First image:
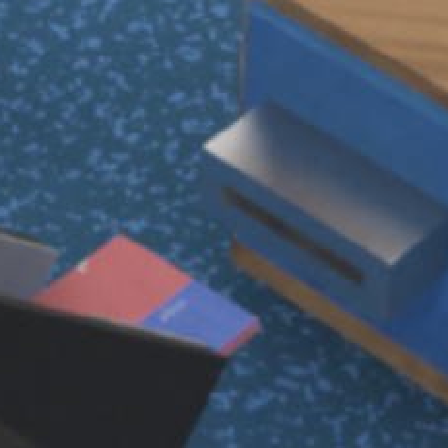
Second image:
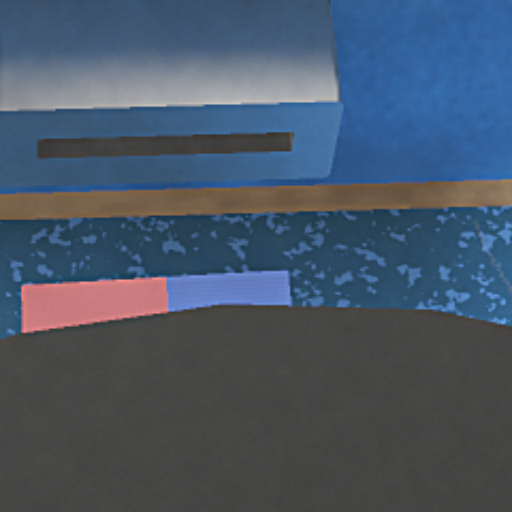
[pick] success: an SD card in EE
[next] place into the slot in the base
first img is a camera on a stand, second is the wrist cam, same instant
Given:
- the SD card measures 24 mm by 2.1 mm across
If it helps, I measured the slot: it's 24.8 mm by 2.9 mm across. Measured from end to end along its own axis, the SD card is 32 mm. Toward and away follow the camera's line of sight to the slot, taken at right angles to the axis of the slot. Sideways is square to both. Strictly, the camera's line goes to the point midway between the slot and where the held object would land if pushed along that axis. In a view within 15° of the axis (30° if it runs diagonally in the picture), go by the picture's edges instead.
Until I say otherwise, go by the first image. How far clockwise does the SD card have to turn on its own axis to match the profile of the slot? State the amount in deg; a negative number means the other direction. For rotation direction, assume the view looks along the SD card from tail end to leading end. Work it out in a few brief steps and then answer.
Across its leading end, its midline runs from x=121, y=239 to x=259, y=323
Matched to the slot, that would run from x=121, y=236 to x=258, y=327
So it's rolled about 3° counterclockwise
So: +3

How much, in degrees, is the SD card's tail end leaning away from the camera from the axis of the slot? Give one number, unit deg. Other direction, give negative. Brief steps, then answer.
If it were straight, the SD card would be seen about 57° from end-on
It's seen about 57° from end-on
Its tail end leans 57 - 57 = 0°
So: 0

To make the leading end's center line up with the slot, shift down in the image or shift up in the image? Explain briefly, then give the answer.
Leading end at x=189, y=280, slot at x=291, y=234
Gap along the axis ≈ 18.3 mm
Pushed straight in, it lands at x=280, y=210
Its miss has a component of 26.0 px up in the image
Scale that way ≈ 7.55 px/mm
Offset = 26.0 / 7.55 = 3.4 mm
So: down
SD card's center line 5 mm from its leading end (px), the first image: x=162, y=301
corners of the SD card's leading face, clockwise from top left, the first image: x=121, y=233, x=259, y=317, x=259, y=329, x=121, y=245
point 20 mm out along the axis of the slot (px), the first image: x=191, y=313
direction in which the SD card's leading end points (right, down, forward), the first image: [0.66, -0.42, 0.62]
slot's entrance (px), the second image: x=165, y=145
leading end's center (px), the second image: x=154, y=283
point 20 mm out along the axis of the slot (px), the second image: x=176, y=318
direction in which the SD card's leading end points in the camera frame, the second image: [-0.02, -0.90, 0.44]
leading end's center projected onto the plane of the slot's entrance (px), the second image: x=144, y=124
